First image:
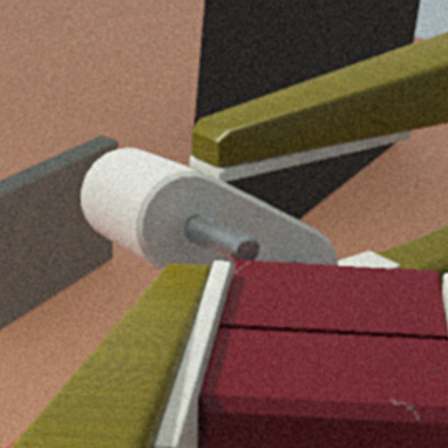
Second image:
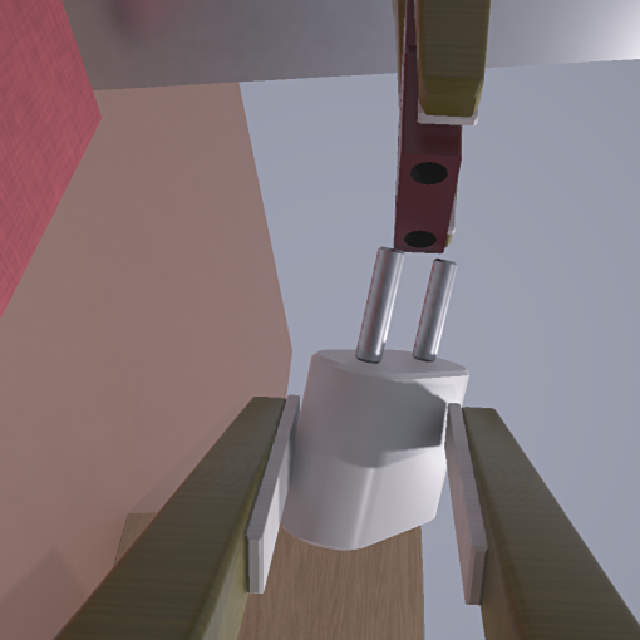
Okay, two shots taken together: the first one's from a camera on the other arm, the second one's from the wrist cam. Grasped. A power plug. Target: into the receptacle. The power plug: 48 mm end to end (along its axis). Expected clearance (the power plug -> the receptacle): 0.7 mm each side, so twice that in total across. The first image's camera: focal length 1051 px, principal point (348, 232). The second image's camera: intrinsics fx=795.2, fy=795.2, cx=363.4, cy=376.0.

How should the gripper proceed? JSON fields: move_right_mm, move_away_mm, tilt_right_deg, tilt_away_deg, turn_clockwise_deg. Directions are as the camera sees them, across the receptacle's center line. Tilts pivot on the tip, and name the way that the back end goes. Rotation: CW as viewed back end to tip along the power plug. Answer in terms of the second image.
{"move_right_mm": 0.4, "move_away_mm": -5.4, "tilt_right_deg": 11, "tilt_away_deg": -31, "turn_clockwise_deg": 29}

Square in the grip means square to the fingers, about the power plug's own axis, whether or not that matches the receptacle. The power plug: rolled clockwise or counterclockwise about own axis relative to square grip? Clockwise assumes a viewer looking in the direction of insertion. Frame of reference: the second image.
counterclockwise
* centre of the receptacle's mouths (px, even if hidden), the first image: (336, 295)
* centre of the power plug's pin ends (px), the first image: (299, 277)
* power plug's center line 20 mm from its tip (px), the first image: (241, 249)
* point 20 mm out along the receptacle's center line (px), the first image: (339, 240)
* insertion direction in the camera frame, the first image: [-0.01, 0.37, -0.93]
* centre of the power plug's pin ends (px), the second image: (420, 254)
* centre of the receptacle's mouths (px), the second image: (424, 208)
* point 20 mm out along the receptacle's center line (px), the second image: (421, 318)
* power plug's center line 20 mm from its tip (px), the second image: (394, 369)
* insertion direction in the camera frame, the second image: [0.05, -0.93, 0.37]
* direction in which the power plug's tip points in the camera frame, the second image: [0.21, -0.96, -0.17]
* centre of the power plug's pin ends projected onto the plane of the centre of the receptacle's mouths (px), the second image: (421, 226)
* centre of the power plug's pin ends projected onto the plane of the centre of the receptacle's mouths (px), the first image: (297, 293)

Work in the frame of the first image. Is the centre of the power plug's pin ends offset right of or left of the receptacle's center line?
left

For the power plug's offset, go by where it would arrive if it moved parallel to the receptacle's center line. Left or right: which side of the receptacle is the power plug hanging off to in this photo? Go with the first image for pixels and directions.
left
